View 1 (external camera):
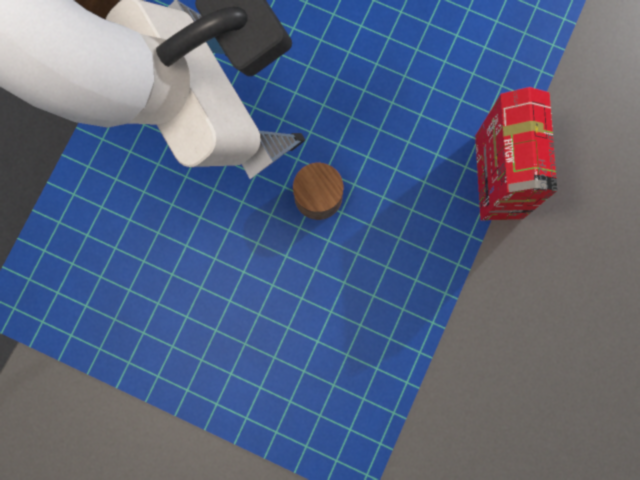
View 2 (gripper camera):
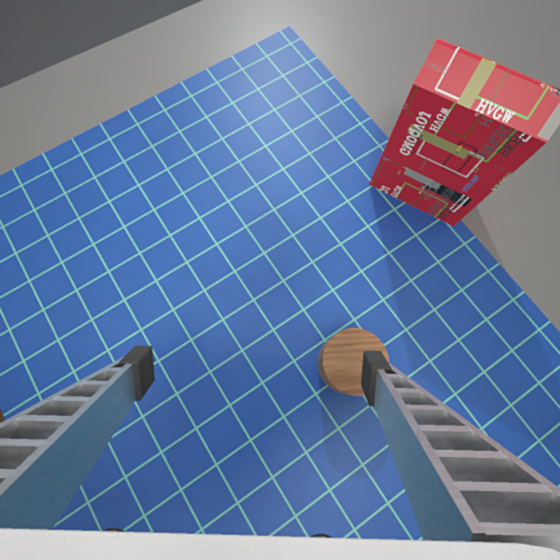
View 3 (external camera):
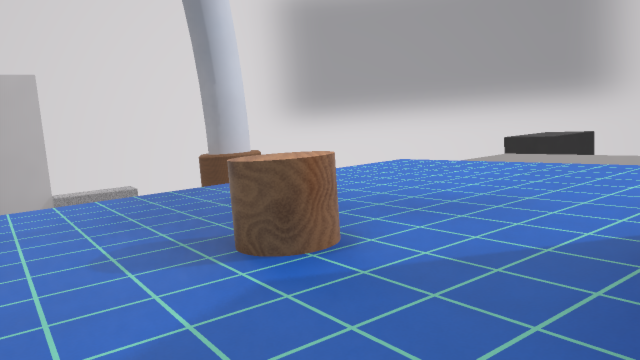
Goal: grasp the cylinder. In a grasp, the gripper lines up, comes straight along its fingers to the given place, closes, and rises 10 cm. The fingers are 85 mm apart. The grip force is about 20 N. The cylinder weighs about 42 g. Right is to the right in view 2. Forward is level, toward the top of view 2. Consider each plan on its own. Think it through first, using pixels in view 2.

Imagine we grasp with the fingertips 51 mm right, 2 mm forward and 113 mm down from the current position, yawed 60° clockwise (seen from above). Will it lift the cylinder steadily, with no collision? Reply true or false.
Open fingertips: (309, 318) and (371, 426)
Their height above the table: 39 mm
Way in: clear.
The fingers overlap it by 4 mm from their tips.
They meet a corner or a slope.
That's too steep for friction to hold.
Answer: false

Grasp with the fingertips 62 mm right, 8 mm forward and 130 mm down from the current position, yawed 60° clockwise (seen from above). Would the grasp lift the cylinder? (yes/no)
Open fingertips: (321, 314) and (380, 414)
Their height above the table: 22 mm
Way in: clear.
The fingers overlap it by 23 mm from their tips.
Width at the pads: 47 mm
Once gripped, the pads press on it head-on.
Weight: about 42 g
Center of mass: (350, 362)
The pads can hold that.
Answer: yes

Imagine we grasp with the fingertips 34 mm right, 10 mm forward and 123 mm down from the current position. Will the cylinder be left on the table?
Open fingertips: (257, 358) and (371, 360)
Their height above the table: 29 mm
Way in: a finger hits the cylinder at (384, 381).
Answer: Yes.

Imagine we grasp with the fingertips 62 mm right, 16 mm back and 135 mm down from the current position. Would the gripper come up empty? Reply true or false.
Open fingertips: (294, 394) and (405, 396)
Their height above the table: 17 mm
Way in: clear.
The fingers overlap it by 10 mm from their tips.
They only catch its edge, so the first finger pushes it aside.
Answer: true

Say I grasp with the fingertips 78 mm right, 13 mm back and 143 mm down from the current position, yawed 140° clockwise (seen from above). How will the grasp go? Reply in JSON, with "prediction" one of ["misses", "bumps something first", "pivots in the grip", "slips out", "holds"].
Open fingertips: (327, 427) and (408, 356)
Their height above the table: 9 mm
Way in: clear.
The fingers overlap it by 39 mm from their tips.
Width at the pads: 43 mm
Once gripped, the pads press on it head-on.
Weight: about 42 g
Center of mass: (350, 362)
The pads can hold that.
Answer: {"prediction": "holds"}
